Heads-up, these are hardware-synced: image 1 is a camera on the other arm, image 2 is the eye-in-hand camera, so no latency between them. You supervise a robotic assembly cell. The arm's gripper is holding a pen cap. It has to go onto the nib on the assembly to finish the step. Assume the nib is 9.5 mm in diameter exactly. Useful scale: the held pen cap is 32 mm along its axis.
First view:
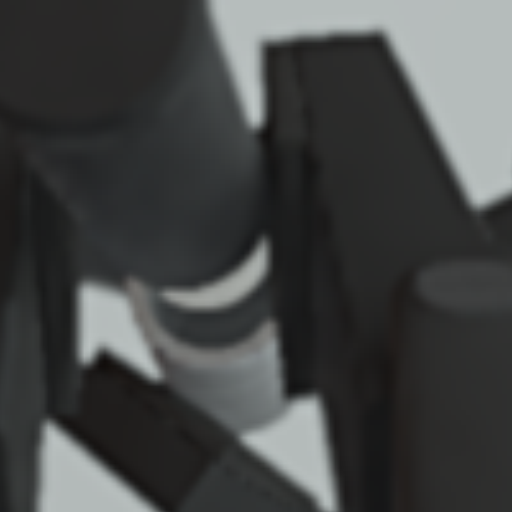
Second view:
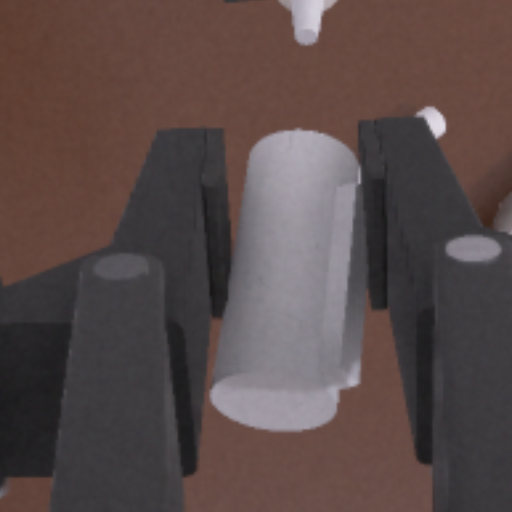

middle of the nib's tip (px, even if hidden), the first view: [215, 263]
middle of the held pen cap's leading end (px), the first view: [212, 284]
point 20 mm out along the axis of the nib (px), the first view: [240, 306]
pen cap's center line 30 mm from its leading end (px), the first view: [234, 360]
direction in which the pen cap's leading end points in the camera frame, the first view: [-0.09, -0.42, -0.90]
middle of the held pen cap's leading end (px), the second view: [303, 164]
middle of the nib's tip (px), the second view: [306, 36]
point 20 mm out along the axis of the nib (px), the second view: [302, 162]
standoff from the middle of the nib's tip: 18 mm
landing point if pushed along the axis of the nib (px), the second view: [307, 50]
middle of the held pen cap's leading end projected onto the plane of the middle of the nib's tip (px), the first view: [186, 241]
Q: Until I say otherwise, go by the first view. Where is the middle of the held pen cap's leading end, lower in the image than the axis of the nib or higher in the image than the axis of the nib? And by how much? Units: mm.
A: higher, 1 mm
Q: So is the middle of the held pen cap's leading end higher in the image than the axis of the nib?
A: yes
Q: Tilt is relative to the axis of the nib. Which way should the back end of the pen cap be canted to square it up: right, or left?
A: It should be canted right.
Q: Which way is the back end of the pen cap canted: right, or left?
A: It's canted left.
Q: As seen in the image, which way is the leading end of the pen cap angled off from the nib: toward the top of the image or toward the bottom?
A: top
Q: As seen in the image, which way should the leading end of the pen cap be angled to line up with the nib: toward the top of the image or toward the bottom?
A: bottom
